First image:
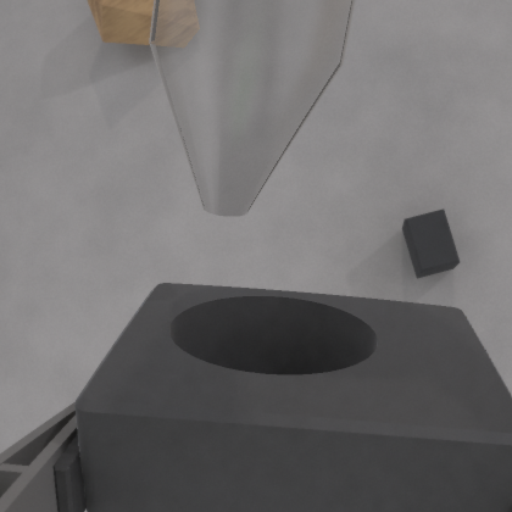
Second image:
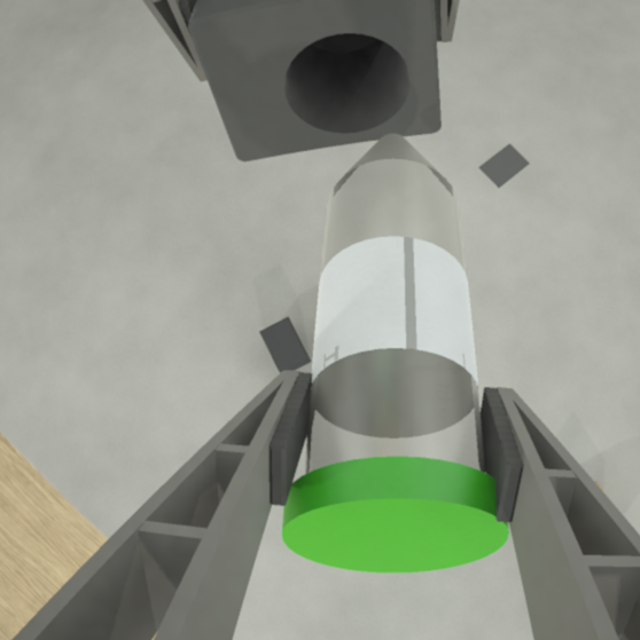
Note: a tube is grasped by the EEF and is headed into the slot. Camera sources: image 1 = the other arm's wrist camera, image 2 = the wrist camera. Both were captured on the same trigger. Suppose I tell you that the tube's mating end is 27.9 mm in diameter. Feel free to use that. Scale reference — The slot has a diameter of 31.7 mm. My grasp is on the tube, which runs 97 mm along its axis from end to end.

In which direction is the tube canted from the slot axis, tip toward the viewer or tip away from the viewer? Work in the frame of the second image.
away
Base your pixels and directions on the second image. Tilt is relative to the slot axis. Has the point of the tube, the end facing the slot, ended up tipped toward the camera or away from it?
Away from it
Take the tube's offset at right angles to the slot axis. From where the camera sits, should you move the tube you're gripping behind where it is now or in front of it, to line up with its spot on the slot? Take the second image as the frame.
In front
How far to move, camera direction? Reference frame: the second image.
8.0 mm toward the camera.
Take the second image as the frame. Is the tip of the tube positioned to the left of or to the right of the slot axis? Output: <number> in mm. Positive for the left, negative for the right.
-9.5
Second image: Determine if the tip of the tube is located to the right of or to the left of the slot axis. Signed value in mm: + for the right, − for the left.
+9.5
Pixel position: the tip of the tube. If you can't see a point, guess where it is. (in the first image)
(225, 209)
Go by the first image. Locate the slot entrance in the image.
(274, 329)
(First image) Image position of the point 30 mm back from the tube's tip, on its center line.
(251, 18)
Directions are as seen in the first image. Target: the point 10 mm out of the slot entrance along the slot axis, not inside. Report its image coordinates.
(278, 266)
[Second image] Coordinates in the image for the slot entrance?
(347, 85)
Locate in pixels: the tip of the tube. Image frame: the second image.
(392, 145)
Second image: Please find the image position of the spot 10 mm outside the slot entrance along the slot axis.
(349, 108)
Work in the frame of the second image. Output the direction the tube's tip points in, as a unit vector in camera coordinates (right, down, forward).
[-0.01, -0.86, 0.52]
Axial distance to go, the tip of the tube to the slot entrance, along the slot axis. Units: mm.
16.3 mm
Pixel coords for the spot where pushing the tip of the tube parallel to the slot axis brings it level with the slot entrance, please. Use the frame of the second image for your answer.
(387, 106)
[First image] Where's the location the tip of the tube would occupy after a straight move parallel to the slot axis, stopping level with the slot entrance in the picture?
(221, 307)
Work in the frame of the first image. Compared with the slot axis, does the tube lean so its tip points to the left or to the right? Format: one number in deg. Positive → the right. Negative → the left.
-4
